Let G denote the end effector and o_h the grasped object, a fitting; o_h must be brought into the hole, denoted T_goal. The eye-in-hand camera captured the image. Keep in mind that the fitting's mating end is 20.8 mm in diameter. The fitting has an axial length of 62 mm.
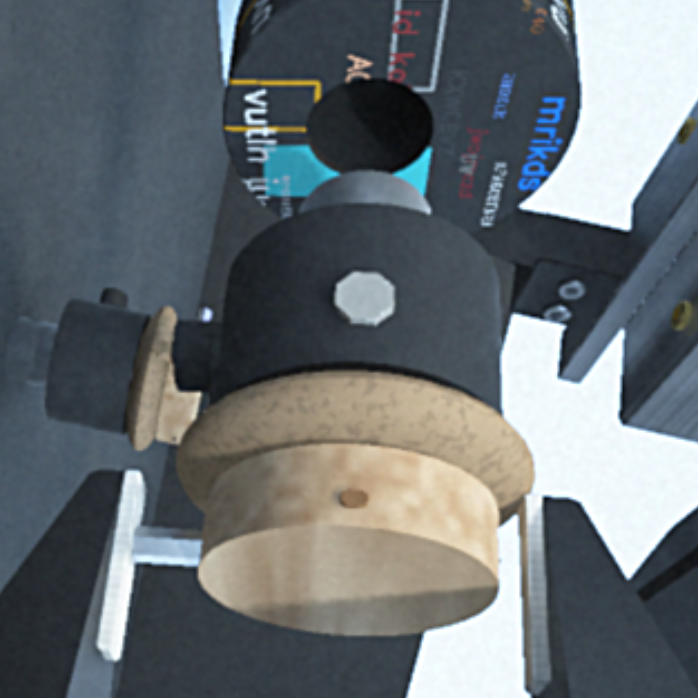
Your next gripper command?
It's lined up and straight, so slide it straight in.
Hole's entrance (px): (368, 131)
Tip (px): (363, 217)
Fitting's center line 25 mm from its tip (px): (357, 349)
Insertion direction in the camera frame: [0.10, -0.89, 0.44]
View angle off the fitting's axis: 47°
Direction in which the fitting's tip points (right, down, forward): [0.11, -0.89, 0.44]
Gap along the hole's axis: 18.8 mm
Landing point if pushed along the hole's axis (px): (367, 131)
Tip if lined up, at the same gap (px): (364, 217)
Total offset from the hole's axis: 0.2 mm
